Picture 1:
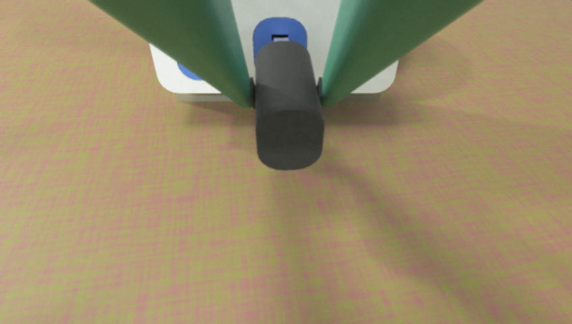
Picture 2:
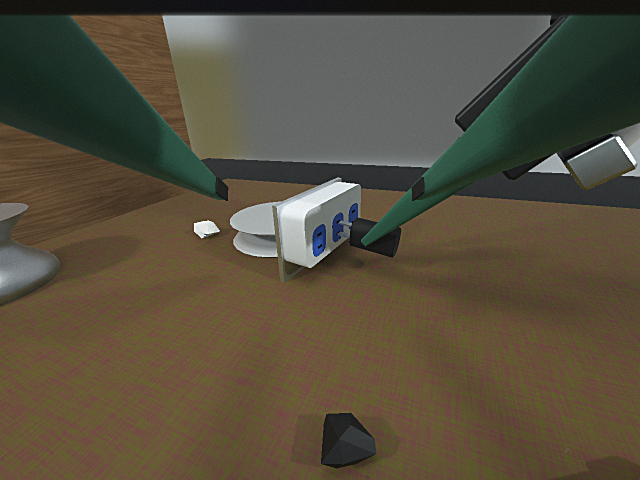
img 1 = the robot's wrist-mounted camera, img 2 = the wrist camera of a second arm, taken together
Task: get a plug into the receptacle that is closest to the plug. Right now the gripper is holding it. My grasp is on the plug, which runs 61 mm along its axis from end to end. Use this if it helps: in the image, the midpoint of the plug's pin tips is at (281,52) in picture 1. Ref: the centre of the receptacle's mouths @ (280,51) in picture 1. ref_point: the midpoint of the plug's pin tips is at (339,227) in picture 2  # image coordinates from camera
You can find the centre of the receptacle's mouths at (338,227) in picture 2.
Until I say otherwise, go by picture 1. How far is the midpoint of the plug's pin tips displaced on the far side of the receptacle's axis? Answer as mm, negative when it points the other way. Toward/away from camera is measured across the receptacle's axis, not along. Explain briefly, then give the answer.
Picture 1: tip at (281,52), receptacle at (280,51)
Picture 2: tip at (339,227), receptacle at (338,227)
Let g be the gap along the axis, d the offset away from picture 1's camera, and s the offset to the right in picture 1
s ≈ 0.5 mm
In picture 1 it looks 0.6 mm out along the axis: 0.4 g + 0.92 d = 0.6
In picture 2 it looks 1.0 mm out along the axis: 0.89 g + 0.18 d + 0.41 s = 1.0
Solving: g = 0.8 mm, d = 0.3 mm
=> +0.3

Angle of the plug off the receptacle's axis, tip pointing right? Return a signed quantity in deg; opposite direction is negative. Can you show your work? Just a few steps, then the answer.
Tip at (281,52)
50 mm back along its center line: (288,122)
If it were straight, that would be at (279,113)
The difference has a component of 8.8 px right
At about 2.84 px/mm, that's 8.8 / 2.84 = 3.1 mm
Its tail end leans asin(3.1 / 50) = 4° that way, so its tip points left
=> -4

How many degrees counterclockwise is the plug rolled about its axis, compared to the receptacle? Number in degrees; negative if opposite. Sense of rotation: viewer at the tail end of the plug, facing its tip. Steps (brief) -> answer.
Across its tip, its midline runs from (274,52) to (288,52)
Matched to the receptacle, that would run from (274,52) to (288,52)
So it's rolled about 0°
=> 0

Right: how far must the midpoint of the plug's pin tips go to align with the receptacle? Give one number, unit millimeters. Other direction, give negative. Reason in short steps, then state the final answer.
Tip at (281,52), receptacle at (280,51)
Gap along the axis ≈ 0.9 mm
Pushed straight in, it lands at (281,51)
Its miss has a component of 1.1 px right
Scale that way ≈ 2.22 px/mm
Offset = 1.1 / 2.22 = 0.5 mm
=> -0.5

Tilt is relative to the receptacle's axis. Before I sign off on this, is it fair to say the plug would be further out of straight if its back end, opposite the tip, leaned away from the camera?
Yes

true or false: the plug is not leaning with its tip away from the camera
true
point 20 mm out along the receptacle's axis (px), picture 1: (279,71)
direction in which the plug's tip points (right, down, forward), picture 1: [-0.06, -0.70, 0.71]
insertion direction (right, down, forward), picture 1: [0.00, -0.65, 0.76]
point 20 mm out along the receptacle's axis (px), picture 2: (355,231)
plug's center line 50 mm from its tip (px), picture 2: (386,240)
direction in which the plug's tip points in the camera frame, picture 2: [-0.87, -0.25, 0.41]
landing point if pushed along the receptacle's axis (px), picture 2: (338,227)
